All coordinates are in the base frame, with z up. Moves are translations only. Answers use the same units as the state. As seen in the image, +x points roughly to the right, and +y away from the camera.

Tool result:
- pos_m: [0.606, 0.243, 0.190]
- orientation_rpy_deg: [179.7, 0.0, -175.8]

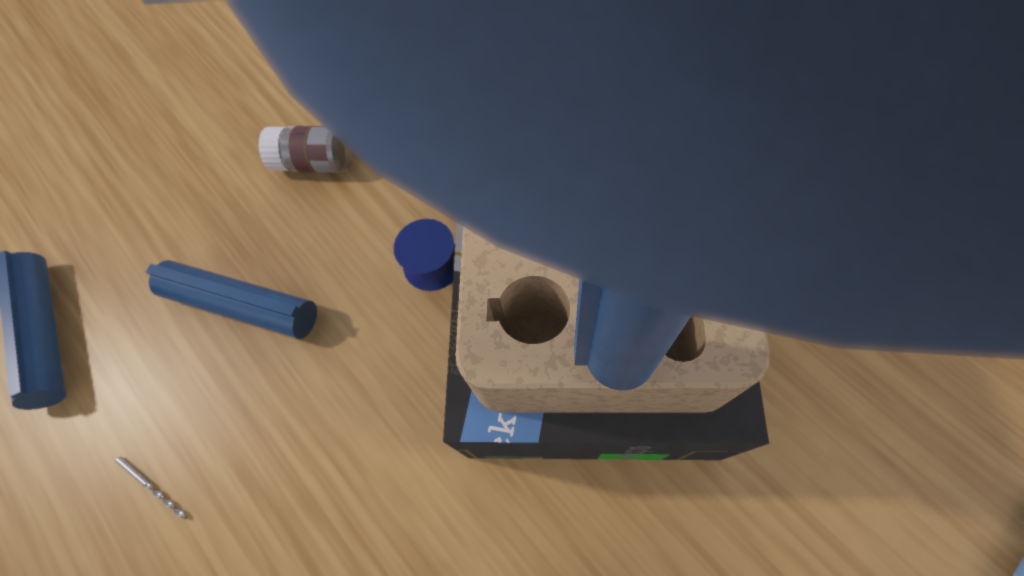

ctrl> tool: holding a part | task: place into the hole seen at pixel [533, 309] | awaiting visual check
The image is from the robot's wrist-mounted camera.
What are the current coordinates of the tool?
[0.606, 0.243, 0.190]
